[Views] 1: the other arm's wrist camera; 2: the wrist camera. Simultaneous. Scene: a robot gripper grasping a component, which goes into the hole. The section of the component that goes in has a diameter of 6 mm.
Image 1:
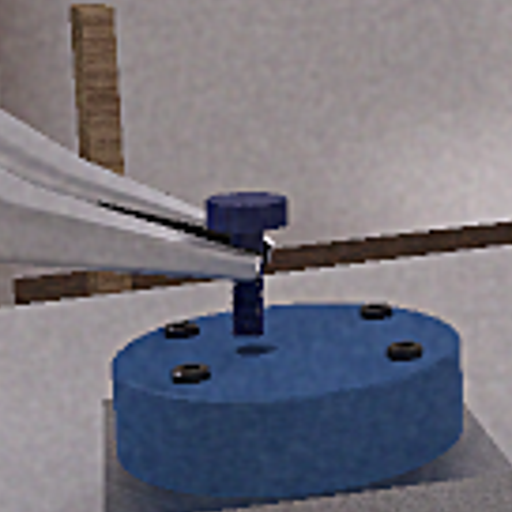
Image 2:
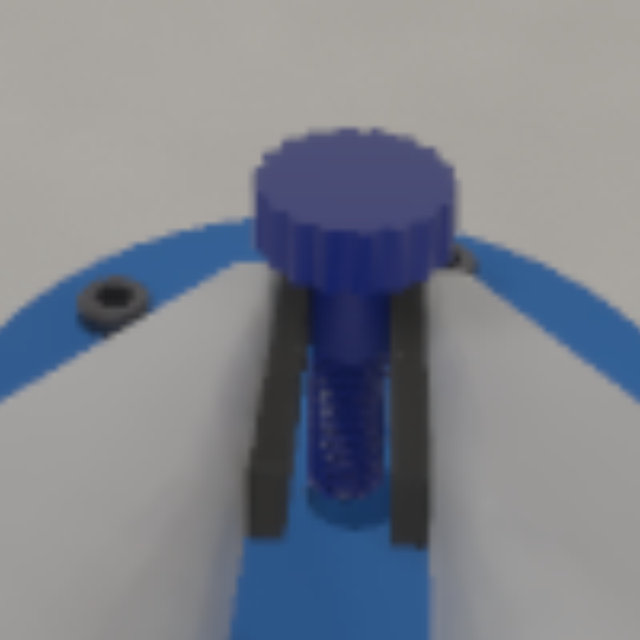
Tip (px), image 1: (248, 333)
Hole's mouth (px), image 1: (255, 349)
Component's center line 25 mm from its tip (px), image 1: (246, 199)
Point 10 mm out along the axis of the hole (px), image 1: (253, 296)
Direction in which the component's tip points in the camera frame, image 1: [-0.02, 0.99, 0.14]
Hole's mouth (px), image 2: (354, 493)
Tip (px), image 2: (345, 475)
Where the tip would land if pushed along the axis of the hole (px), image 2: (343, 505)
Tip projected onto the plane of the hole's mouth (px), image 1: (248, 348)

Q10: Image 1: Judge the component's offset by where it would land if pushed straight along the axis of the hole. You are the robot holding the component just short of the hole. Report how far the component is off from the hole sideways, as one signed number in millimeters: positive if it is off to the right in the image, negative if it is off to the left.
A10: -1.2 mm

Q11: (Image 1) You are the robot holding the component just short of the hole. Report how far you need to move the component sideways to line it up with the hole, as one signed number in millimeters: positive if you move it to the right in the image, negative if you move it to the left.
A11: +1.2 mm

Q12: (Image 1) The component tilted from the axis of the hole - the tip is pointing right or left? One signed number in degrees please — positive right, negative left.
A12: -2.3

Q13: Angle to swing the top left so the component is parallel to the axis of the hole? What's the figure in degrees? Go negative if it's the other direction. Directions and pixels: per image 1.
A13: 2.3
